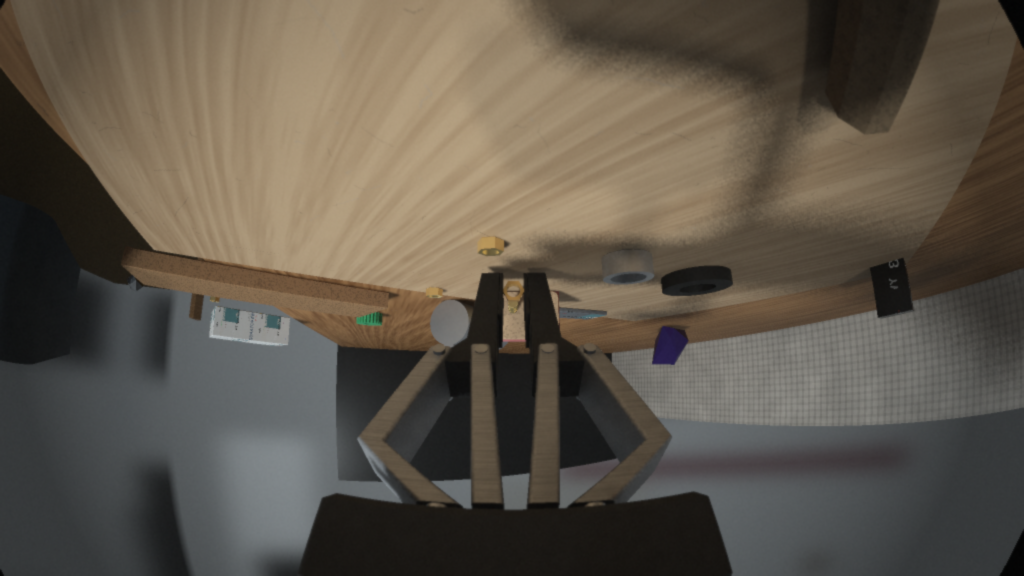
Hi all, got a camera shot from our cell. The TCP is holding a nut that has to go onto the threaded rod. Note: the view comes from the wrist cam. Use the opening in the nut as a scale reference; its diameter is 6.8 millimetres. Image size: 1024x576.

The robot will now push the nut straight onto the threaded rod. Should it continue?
Yes. It's lined up and straight, so guide it straight on.
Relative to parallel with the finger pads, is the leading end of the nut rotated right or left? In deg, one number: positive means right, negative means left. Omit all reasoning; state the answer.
0
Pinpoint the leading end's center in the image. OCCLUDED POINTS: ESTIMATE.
[513, 292]
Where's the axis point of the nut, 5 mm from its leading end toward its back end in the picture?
[513, 290]
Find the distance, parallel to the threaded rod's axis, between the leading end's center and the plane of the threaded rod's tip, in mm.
Hard to tell when looking along the axis: about 24 to 47 mm. A side view would settle it.
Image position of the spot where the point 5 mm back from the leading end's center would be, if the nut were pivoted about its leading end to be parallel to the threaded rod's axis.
[513, 290]
